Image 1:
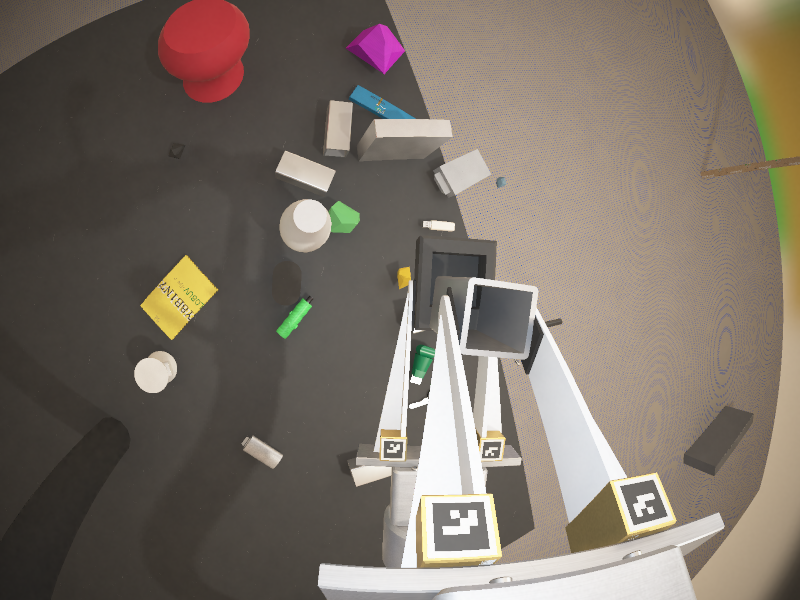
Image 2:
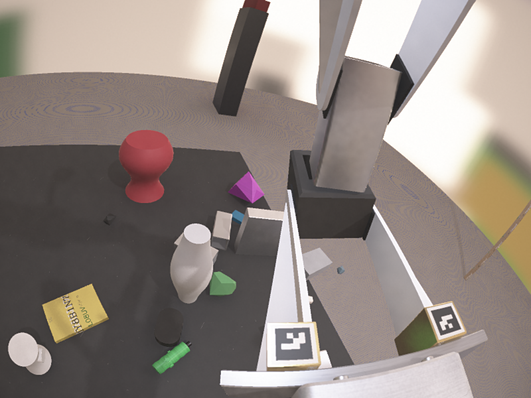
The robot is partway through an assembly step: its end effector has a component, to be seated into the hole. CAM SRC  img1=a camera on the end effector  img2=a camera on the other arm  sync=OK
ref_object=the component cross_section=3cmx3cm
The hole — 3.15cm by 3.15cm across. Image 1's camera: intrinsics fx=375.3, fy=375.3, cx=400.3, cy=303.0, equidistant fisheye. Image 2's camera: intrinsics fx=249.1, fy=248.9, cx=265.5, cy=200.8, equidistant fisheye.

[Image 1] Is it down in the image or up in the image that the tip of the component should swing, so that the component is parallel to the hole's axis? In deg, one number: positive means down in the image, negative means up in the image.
0
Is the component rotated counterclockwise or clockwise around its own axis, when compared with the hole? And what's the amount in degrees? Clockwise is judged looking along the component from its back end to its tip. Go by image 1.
Clockwise, 4°
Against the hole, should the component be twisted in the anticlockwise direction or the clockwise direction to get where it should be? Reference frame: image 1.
anticlockwise
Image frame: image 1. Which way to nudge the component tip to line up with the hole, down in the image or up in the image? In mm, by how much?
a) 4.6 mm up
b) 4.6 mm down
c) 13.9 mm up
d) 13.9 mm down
c
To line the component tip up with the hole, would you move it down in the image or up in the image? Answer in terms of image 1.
Up
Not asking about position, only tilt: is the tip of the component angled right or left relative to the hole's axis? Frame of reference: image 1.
Left
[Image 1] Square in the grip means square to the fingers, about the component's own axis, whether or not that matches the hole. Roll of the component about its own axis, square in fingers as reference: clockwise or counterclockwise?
Clockwise
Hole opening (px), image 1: [458, 280]
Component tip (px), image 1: [458, 305]
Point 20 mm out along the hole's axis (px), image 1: [465, 281]
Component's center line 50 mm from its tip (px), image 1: [486, 315]
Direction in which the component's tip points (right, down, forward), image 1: [-0.10, -0.08, 0.99]
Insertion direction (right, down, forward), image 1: [-0.03, -0.08, 1.00]
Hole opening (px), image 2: [329, 167]
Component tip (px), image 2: [335, 174]
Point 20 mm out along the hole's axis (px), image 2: [334, 138]
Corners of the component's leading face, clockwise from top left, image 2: [309, 159], [353, 165], [365, 192], [313, 186]
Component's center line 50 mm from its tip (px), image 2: [357, 92]
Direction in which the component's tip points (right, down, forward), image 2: [-0.09, 0.78, 0.62]
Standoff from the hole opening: 3.2 mm
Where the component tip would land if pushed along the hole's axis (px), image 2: [334, 179]
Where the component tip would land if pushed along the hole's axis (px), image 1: [457, 305]
